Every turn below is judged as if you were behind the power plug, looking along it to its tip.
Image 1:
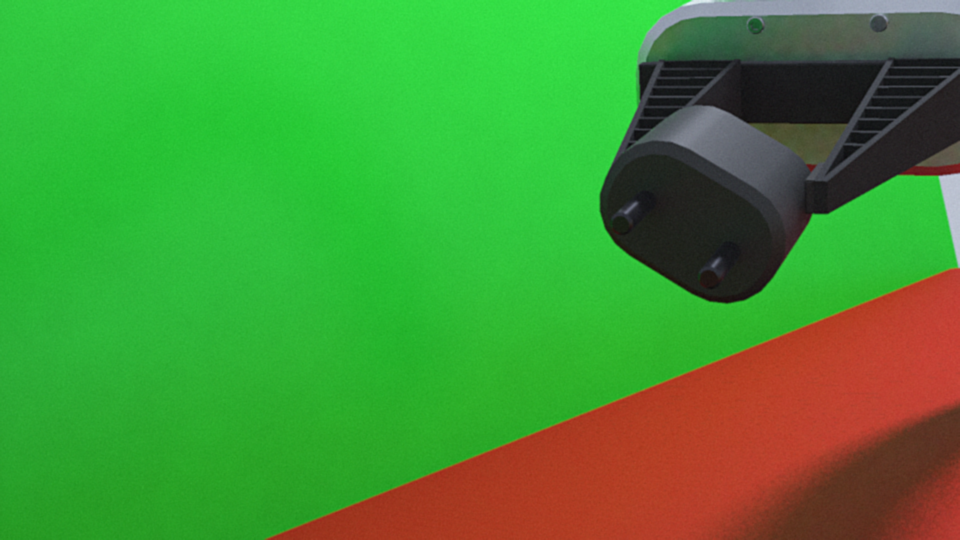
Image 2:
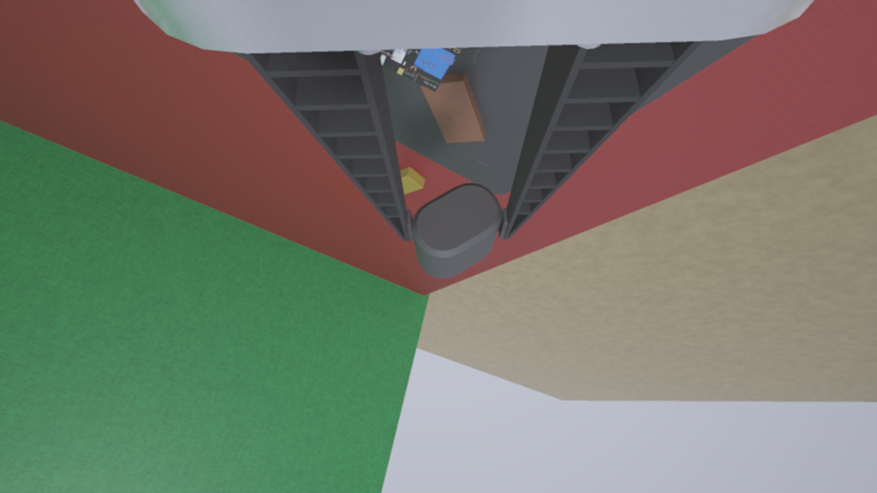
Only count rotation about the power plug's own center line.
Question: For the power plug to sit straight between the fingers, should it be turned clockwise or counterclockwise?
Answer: Clockwise
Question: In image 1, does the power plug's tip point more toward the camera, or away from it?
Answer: Toward
